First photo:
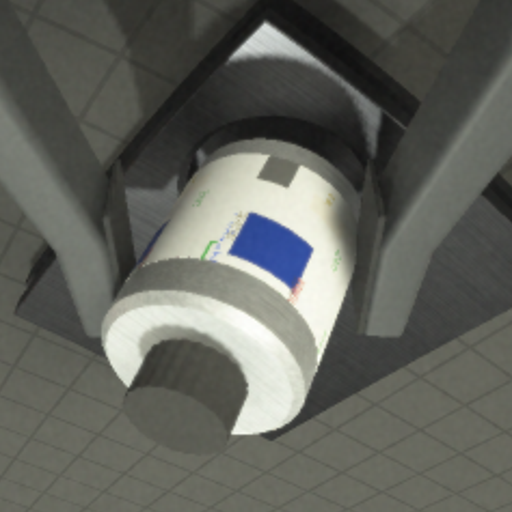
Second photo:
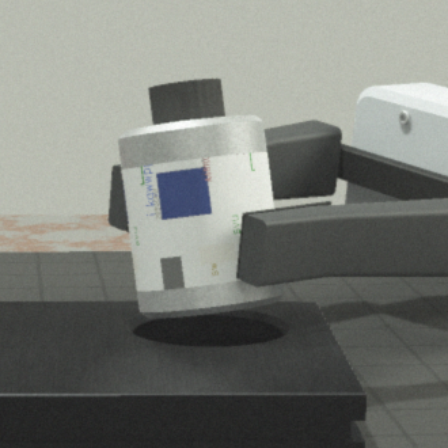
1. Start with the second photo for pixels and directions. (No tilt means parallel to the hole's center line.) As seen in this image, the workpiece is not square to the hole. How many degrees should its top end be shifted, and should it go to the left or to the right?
8 degrees, to the right

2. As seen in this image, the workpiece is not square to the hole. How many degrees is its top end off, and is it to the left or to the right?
8 degrees, to the left

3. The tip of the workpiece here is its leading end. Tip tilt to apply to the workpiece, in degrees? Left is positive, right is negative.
+8°

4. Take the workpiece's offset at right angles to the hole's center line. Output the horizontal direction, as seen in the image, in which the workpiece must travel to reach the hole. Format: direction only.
left

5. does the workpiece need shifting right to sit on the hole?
no

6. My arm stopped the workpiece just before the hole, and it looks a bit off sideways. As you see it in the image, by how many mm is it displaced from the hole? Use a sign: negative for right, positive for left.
-1.3 mm

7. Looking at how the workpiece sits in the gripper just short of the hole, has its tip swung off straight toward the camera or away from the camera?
Its tip has swung 10° toward the camera.
